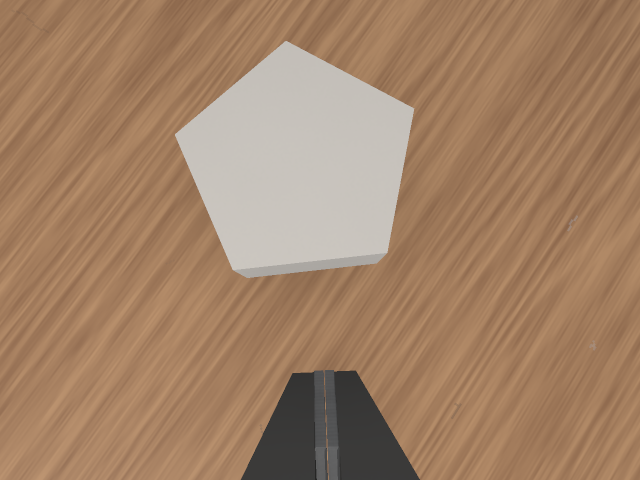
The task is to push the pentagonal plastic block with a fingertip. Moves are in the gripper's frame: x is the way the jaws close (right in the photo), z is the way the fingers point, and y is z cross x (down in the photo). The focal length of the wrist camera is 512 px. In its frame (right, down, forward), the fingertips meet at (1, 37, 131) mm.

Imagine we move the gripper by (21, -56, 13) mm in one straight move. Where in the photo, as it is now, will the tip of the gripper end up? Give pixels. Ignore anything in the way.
(406, 157)

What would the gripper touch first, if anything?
The pentagonal plastic block
